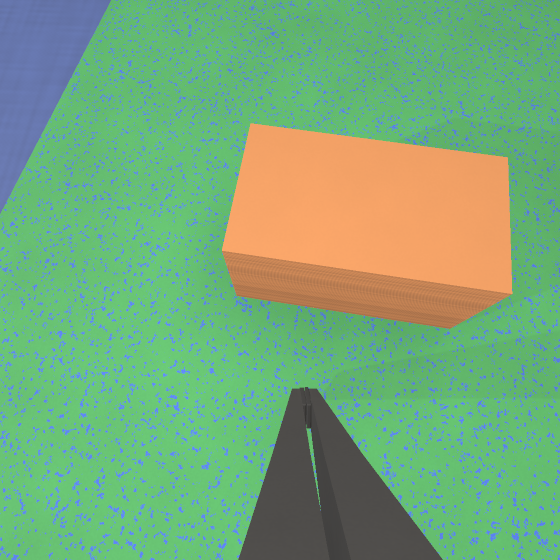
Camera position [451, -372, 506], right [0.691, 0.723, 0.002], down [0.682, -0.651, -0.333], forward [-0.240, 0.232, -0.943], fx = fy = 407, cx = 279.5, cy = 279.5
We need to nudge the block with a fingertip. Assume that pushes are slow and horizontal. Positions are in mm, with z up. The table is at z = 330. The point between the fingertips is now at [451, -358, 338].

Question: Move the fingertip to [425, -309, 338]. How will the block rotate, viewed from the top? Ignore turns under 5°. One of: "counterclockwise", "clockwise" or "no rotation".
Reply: no rotation
